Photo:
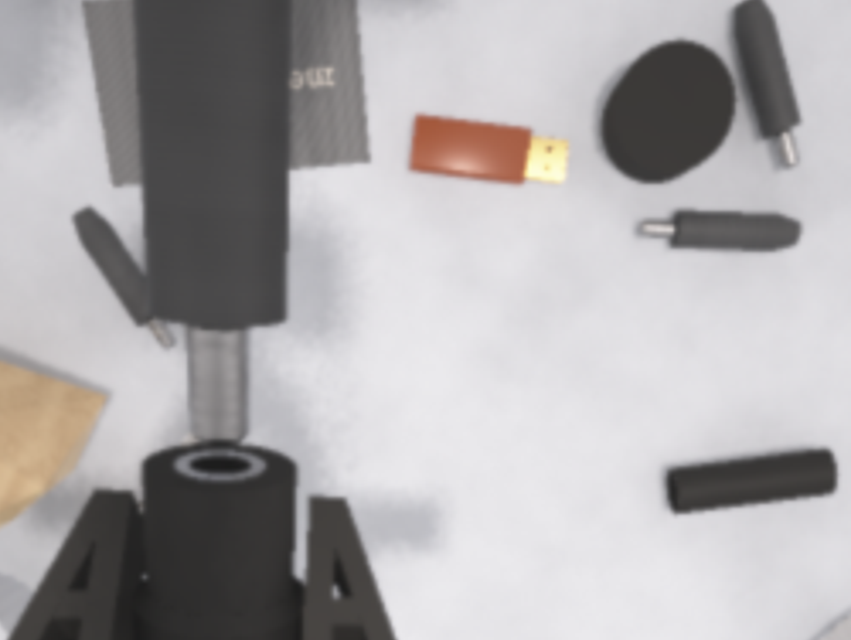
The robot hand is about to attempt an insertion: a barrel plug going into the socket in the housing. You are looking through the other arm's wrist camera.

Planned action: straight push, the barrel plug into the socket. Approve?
Yes. It's lined up and straight, so guide it straight in.
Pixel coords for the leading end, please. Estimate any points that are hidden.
[220, 439]
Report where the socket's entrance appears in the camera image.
[220, 465]
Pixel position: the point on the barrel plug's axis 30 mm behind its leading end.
[214, 58]
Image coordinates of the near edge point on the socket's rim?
[220, 475]
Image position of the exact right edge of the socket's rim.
[252, 465]
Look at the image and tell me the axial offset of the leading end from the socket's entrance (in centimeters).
0.25 cm
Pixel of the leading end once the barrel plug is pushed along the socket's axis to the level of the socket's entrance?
[220, 465]
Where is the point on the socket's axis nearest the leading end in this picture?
[220, 439]
